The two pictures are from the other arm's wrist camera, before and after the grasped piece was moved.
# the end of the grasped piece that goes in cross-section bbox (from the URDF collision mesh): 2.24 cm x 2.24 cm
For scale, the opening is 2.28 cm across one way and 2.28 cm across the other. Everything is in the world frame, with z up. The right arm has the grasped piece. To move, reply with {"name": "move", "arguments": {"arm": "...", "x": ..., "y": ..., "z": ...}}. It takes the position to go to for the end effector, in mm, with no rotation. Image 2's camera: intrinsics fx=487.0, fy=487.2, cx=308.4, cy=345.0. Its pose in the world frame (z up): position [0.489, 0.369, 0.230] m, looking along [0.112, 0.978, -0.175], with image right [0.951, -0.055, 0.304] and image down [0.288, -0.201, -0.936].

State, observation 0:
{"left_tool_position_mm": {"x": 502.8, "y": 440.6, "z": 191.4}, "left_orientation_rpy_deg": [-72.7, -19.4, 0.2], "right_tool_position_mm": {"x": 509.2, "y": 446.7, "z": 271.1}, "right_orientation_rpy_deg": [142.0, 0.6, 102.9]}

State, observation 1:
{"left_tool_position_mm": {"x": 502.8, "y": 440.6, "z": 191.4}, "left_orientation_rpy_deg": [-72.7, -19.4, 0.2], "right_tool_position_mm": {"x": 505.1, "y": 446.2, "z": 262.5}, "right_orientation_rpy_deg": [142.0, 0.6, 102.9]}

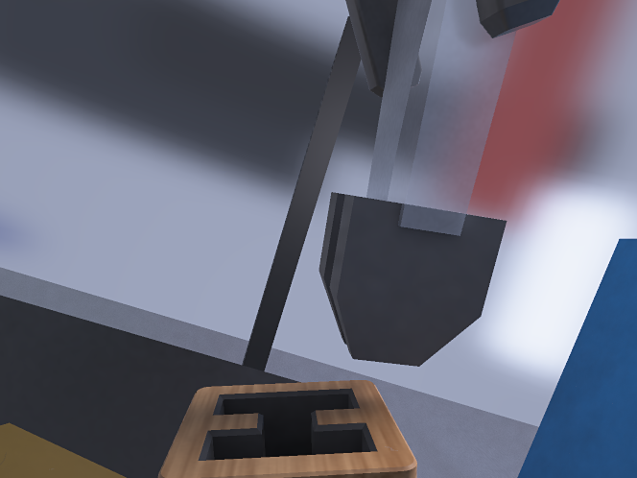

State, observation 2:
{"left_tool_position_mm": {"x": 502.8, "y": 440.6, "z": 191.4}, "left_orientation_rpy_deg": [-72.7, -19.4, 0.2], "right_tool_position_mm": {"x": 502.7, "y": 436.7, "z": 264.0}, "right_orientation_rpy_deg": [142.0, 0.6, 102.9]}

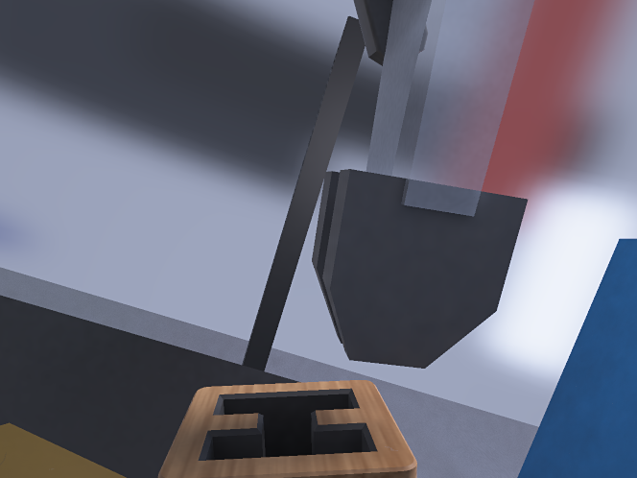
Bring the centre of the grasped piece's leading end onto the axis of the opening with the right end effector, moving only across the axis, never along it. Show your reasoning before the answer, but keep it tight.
Now at {"x": 502.7, "y": 436.7, "z": 264.0}
Move by {"x": -13.8, "y": -0.9, "z": -4.9}
x: 502.7 - 13.8 = 488.9
y: 436.7 - 0.9 = 435.8
z: 264.0 - 4.9 = 259.1
So: {"name": "move", "arguments": {"arm": "right", "x": 488.9, "y": 435.8, "z": 259.1}}

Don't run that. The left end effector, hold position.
{"name": "move", "arguments": {"arm": "left", "x": 502.8, "y": 440.6, "z": 191.4}}
